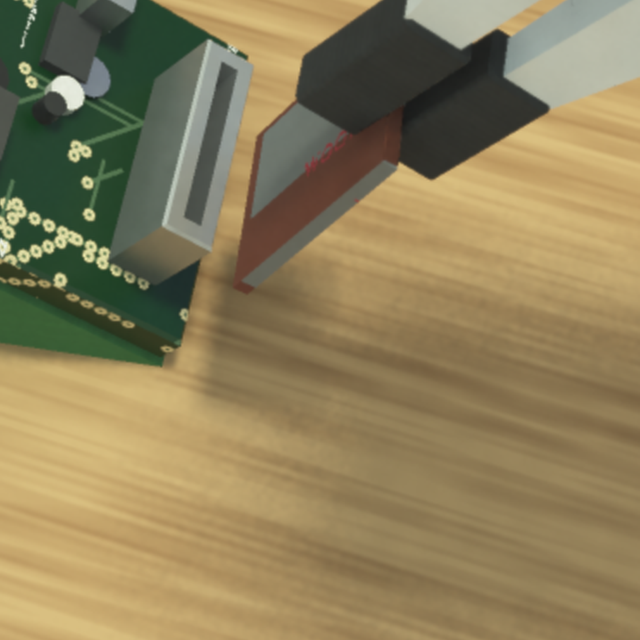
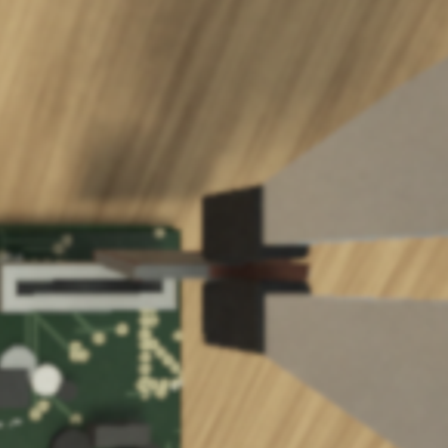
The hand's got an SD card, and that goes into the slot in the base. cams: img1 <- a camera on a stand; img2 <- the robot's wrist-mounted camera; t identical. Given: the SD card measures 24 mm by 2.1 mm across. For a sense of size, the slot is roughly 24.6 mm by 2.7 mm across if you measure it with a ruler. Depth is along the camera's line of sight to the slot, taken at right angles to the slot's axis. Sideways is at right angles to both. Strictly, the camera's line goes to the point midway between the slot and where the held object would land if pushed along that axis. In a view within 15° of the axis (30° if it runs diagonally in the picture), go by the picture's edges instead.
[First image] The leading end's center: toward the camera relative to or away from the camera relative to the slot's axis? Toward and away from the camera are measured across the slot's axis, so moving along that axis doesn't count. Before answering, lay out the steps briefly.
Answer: The first image: leading end at [251, 213], slot at [211, 141]
The second image: leading end at [168, 256], slot at [91, 286]
Let g be the gap along the axis, d the offset away from the first image's camera, and s the offset downward in the first image
s ≈ 10.4 mm
In the first image it looks -1.0 mm out along the axis: 0.66 g + 0.75 d - 0.02 s = -1.0
In the second image it looks 11.8 mm out along the axis: 0.28 g - 0.82 d + 0.5 s = 11.8
Solving: g = 5.7 mm, d = -6.1 mm
Answer: Toward

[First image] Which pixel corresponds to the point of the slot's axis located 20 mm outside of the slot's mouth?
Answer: [301, 80]

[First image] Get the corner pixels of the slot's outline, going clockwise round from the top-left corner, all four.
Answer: [221, 61], [237, 70], [201, 226], [183, 217]

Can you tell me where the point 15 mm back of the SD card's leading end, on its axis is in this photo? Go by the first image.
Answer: [317, 155]

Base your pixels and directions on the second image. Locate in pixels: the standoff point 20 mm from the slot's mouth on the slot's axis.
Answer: [129, 289]

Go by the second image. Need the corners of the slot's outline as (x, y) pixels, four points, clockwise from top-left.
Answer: [16, 279], [163, 277], [163, 293], [16, 296]

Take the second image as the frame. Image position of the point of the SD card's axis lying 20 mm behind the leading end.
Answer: [201, 265]

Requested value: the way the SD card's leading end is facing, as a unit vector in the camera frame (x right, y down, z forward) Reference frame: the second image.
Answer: [-0.20, -0.06, 0.98]

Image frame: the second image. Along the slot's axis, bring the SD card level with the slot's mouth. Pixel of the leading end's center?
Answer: [156, 256]

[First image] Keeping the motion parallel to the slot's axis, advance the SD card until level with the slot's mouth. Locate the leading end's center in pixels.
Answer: [225, 229]

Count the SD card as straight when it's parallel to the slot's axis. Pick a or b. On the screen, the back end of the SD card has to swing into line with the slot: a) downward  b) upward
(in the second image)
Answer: b

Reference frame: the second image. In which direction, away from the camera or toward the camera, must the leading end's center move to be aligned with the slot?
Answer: Toward
